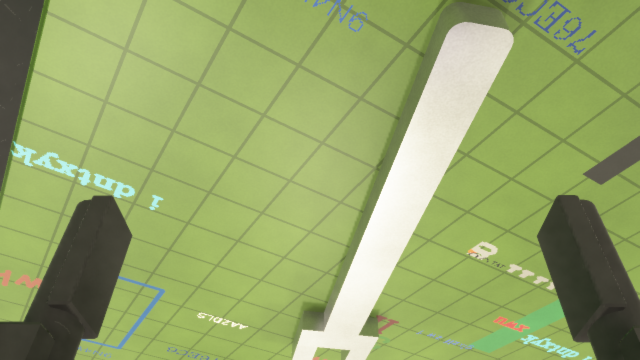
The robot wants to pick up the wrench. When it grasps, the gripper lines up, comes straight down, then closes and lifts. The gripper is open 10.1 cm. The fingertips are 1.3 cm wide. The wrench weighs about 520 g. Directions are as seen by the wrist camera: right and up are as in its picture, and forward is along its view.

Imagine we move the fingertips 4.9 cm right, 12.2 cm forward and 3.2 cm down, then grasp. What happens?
It's held firmly, and lifts cleanly.

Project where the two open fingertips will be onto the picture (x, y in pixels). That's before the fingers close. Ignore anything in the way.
(323, 263) and (532, 264)
